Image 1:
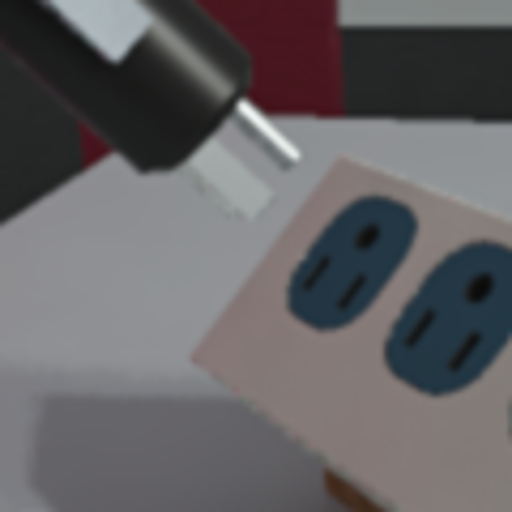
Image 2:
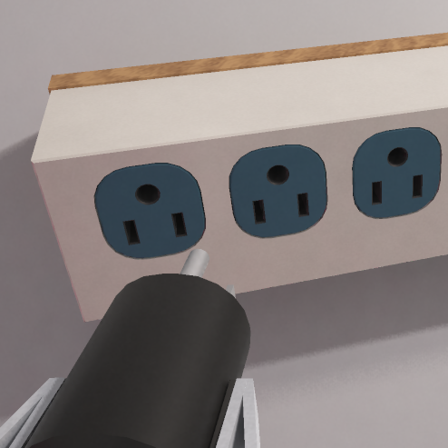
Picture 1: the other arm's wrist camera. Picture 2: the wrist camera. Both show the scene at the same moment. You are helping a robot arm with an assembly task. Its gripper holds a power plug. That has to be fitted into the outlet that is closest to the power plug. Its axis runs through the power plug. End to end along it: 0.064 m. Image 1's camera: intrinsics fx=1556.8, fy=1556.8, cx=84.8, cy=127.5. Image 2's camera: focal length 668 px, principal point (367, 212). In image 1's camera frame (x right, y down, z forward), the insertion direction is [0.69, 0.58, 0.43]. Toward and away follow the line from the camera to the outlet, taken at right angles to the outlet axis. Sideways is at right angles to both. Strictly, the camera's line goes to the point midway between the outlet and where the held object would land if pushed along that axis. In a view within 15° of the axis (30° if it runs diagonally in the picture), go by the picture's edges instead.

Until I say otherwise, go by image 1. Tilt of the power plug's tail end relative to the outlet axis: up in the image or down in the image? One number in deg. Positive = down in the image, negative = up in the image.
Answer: -1
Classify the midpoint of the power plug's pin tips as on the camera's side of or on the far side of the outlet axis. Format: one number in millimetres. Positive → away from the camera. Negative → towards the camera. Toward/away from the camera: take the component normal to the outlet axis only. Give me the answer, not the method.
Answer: -11.3
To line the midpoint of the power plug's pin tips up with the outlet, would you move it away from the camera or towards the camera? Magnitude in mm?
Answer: 11.3 mm away
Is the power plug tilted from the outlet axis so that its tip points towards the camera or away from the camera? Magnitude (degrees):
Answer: 18° towards
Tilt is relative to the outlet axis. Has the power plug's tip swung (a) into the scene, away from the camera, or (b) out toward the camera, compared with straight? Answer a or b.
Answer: b
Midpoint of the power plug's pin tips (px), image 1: (272, 186)
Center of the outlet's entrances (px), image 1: (349, 261)
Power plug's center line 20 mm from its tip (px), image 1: (190, 111)
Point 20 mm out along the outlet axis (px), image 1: (282, 203)
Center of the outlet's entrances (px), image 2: (152, 213)
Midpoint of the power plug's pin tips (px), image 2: (203, 277)
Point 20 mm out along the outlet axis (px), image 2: (152, 255)
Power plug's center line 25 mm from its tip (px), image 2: (173, 347)
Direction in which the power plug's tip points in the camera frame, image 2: [0.03, -0.49, 0.87]
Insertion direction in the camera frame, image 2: [-0.27, -0.52, 0.81]
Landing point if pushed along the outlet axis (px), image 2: (195, 208)
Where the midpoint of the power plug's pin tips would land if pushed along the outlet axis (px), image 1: (379, 281)
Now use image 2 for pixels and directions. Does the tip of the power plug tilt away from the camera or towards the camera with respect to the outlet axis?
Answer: Away
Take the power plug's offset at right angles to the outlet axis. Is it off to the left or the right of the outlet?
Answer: right
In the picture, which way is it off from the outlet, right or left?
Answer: right
